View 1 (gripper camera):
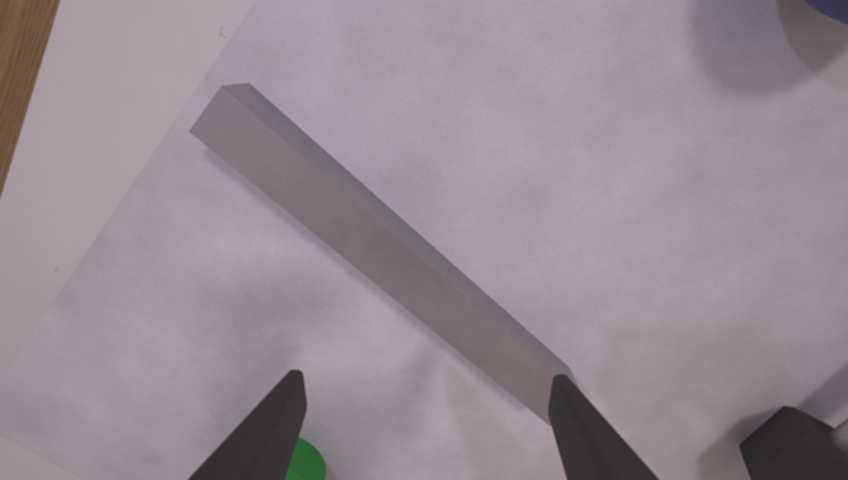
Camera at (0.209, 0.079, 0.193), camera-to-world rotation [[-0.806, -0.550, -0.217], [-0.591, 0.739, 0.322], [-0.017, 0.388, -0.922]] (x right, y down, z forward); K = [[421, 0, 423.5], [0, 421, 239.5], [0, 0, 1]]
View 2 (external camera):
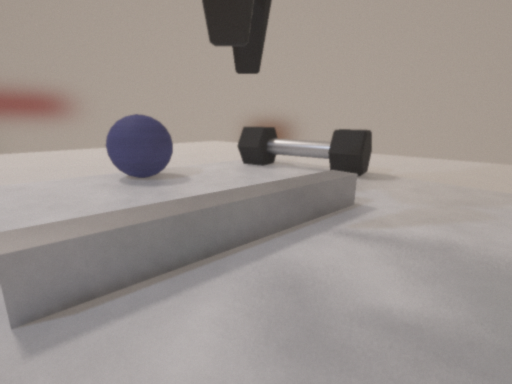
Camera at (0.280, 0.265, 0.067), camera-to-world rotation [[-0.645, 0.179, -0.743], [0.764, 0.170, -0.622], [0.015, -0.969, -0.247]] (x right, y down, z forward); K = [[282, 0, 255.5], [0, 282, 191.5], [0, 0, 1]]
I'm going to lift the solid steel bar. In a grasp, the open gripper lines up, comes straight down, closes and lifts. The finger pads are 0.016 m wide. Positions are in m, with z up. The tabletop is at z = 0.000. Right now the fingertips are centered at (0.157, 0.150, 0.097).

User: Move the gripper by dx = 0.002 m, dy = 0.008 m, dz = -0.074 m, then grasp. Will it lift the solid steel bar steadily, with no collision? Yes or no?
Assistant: No
